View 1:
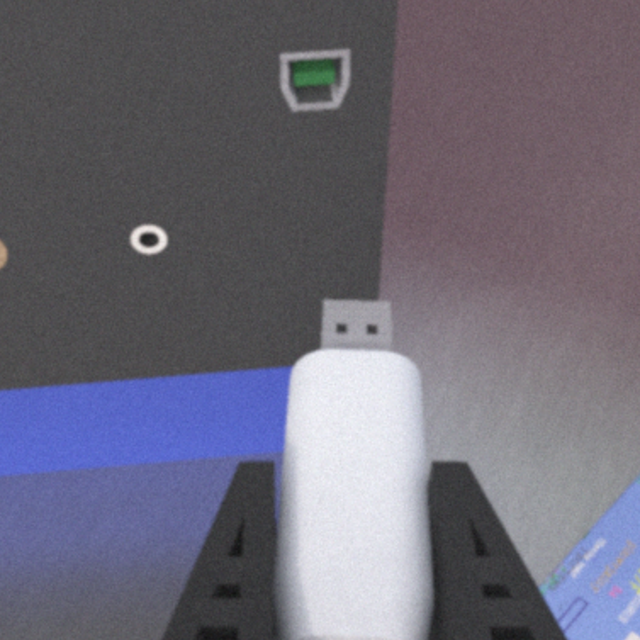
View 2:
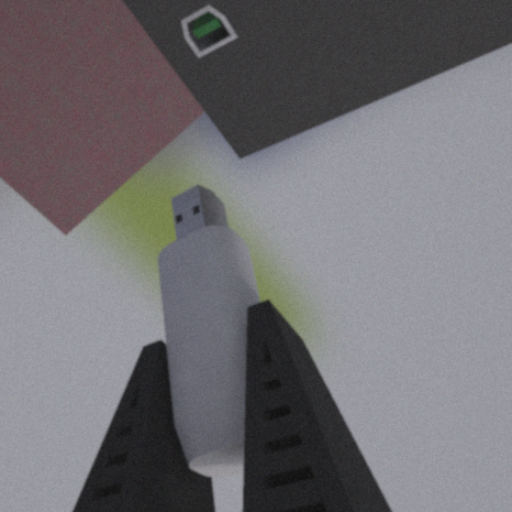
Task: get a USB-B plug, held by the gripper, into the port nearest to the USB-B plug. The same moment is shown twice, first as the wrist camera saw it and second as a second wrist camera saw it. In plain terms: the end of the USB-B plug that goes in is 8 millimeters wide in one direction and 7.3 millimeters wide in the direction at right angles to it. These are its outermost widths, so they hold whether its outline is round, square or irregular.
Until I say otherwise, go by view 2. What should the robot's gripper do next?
Swing the USB-B plug's tail end 11 degrees to the left, pivoting on its tip. Shift the USB-B plug 1.3 mm to the left. Then guide it straight in.
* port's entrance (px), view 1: (315,81)
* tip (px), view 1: (355,323)
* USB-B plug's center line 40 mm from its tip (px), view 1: (352,589)
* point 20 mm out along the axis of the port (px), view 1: (330,154)
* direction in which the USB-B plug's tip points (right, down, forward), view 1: [0.05, -0.68, 0.73]
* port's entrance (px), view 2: (206,30)
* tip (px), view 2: (195,201)
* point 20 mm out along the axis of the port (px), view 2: (200,82)
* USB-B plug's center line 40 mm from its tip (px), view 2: (226,403)
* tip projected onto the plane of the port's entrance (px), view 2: (212,30)
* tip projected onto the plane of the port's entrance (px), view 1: (307,78)
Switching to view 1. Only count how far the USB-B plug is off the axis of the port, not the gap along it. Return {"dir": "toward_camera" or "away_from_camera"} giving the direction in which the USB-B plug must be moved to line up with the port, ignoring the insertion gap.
{"dir": "away_from_camera"}
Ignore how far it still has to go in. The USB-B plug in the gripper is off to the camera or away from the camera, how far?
To the camera, 0.8 mm.
